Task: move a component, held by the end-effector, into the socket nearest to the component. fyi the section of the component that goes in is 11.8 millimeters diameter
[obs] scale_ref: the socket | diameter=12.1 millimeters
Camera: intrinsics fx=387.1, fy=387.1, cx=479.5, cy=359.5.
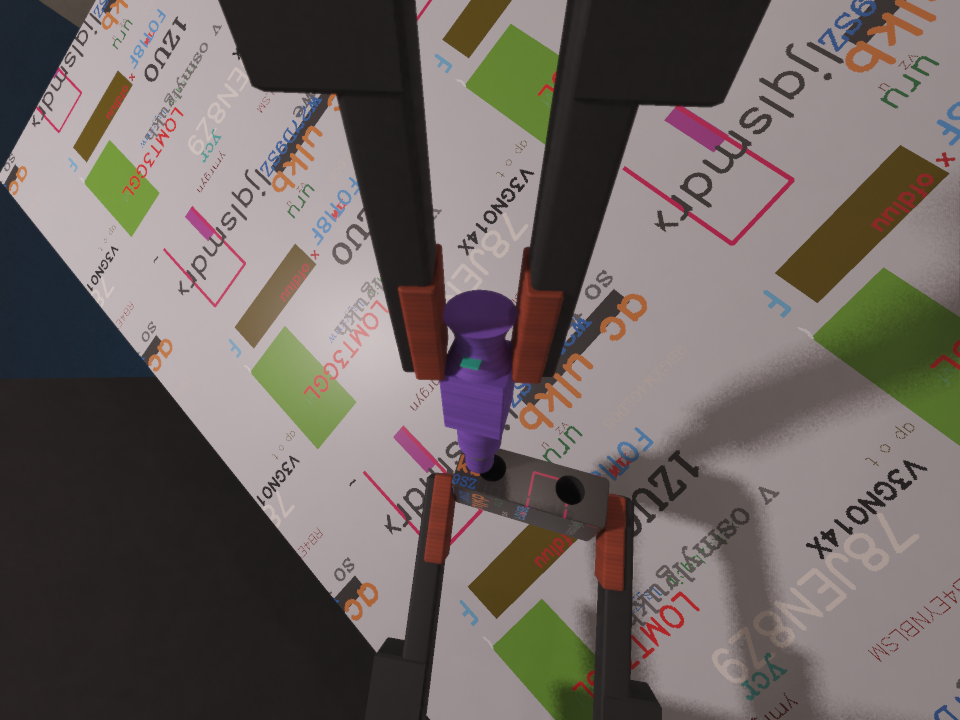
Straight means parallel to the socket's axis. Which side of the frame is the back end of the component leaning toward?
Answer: Left
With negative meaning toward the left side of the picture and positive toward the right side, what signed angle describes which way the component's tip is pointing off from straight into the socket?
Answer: +1.7°
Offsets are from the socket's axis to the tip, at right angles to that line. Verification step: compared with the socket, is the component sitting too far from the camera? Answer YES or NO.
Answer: YES
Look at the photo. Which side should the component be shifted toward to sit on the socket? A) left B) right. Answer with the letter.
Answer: B
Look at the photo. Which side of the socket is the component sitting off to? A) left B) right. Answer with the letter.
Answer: A
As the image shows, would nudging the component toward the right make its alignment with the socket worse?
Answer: No
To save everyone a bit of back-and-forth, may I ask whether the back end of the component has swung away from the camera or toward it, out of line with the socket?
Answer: Away
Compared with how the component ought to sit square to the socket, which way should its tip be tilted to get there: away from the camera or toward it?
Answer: Away from the camera
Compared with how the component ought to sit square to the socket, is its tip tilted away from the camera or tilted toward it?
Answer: Toward it
